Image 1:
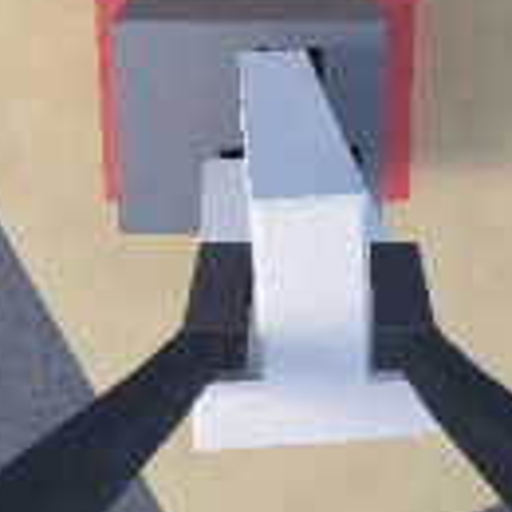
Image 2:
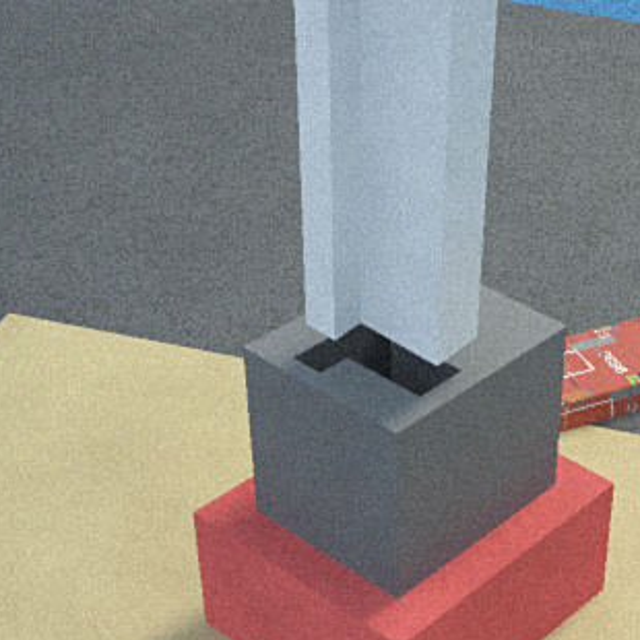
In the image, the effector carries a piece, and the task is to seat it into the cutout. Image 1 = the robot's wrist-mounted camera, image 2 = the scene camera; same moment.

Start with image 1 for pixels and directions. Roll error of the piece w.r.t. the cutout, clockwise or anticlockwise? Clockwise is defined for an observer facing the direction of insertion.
anticlockwise
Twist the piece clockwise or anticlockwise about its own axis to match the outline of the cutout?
clockwise
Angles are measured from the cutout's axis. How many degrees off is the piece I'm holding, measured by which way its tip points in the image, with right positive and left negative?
-3.2°
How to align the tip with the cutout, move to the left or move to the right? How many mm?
right, 4 mm
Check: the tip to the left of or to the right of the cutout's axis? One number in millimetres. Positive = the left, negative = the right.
4
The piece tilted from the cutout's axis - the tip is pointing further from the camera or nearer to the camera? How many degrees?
further, 5.0°
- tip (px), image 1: (275,122)
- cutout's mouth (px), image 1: (290,118)
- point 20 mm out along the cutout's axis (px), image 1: (289,142)
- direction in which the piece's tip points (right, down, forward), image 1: [-0.07, -0.19, 0.98]
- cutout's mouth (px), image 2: (390,356)
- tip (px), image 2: (404,325)
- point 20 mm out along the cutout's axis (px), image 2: (389,293)
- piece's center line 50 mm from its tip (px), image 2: (407,166)
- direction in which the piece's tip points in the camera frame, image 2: [-0.10, 0.71, 0.69]
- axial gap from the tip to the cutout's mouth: 9 mm
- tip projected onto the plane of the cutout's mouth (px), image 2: (404,353)
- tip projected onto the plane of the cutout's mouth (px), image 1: (275,111)
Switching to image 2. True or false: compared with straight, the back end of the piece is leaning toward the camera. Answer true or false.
true
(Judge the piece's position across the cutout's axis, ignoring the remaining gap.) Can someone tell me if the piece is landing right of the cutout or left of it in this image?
It's landing right of it.
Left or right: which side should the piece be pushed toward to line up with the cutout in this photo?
left
